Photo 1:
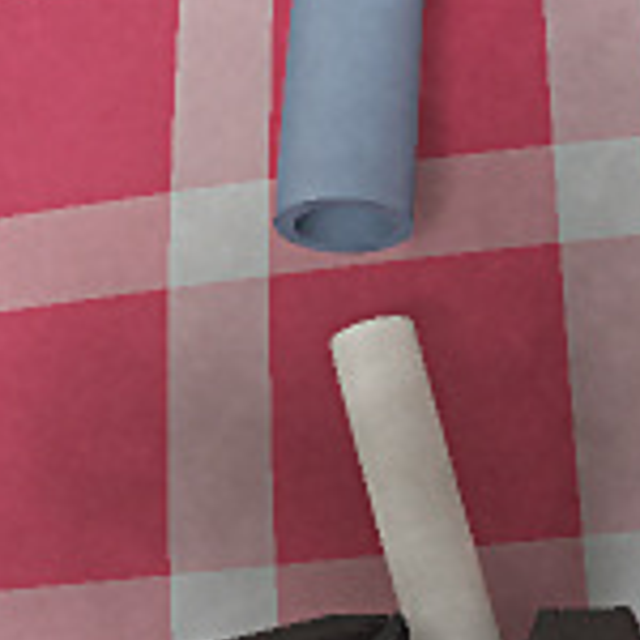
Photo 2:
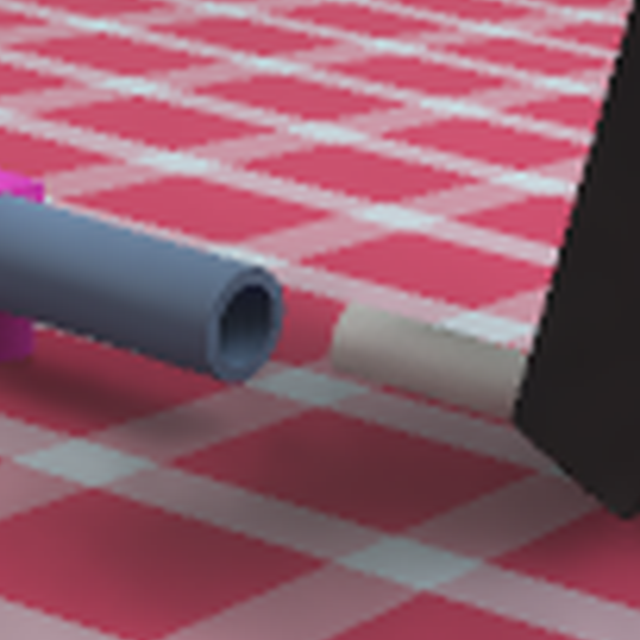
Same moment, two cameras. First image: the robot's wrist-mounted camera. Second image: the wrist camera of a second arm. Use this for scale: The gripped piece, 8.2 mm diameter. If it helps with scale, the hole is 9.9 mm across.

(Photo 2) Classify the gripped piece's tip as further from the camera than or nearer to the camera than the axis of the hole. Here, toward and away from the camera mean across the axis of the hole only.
Further

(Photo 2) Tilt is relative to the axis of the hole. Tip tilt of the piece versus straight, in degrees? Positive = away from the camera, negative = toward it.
-16°

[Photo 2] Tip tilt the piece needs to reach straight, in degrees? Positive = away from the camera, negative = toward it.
+16°
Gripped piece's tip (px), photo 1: (371, 333)
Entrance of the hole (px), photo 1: (343, 226)
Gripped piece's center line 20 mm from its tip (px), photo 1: (425, 533)
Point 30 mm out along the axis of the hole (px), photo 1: (333, 524)
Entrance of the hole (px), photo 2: (246, 325)
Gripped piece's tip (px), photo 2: (345, 335)
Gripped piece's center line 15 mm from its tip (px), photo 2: (464, 371)
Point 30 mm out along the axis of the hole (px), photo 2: (454, 389)
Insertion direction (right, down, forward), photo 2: [-0.86, -0.23, 0.45]
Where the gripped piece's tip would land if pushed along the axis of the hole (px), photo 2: (265, 312)
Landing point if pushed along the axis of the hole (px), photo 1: (375, 220)

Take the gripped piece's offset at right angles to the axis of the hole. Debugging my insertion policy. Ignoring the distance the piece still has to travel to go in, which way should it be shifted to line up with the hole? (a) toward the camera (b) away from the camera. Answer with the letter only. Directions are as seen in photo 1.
b

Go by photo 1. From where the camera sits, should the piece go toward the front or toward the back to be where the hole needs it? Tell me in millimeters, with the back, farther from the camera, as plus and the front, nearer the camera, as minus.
+1.8 mm

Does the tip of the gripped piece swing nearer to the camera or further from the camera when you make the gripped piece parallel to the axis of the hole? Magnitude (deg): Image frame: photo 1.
1° further
